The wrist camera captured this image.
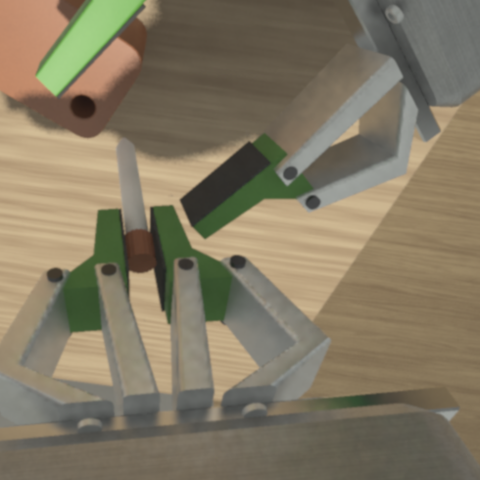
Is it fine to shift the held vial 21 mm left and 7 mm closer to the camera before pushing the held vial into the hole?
Not yet. Swing the held vial's tail end 11° left, pivoting on its leading end. Then make that move, and guide it straight in.
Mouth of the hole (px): [82, 107]
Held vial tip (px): [123, 139]
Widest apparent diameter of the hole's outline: 26 px
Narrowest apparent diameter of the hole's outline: 23 px
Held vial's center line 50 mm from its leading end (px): [134, 216]
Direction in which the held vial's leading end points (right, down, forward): [-0.09, -0.73, 0.68]
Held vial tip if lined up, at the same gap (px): [81, 111]
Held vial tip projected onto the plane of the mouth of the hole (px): [124, 135]
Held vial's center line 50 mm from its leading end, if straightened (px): [110, 210]
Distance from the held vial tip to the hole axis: 22 mm
